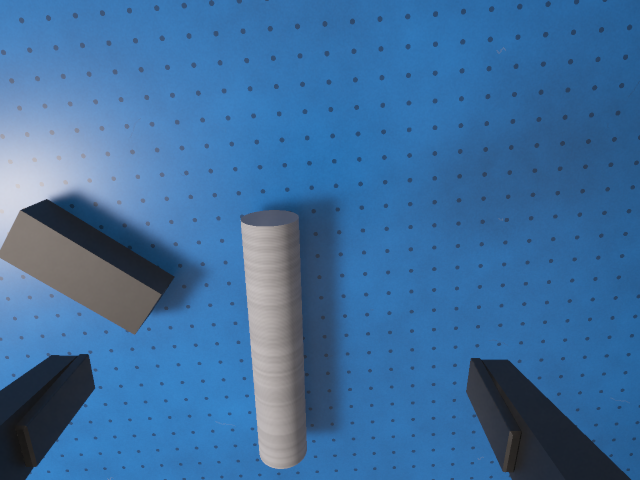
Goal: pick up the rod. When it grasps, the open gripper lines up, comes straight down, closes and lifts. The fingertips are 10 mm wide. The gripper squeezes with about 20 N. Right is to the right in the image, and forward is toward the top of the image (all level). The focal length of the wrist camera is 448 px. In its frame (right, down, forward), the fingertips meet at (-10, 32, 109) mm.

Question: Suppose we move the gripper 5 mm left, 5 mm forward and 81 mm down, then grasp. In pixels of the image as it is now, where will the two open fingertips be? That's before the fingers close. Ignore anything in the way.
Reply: (173, 240) and (395, 242)

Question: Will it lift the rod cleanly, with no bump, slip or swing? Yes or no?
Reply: Yes
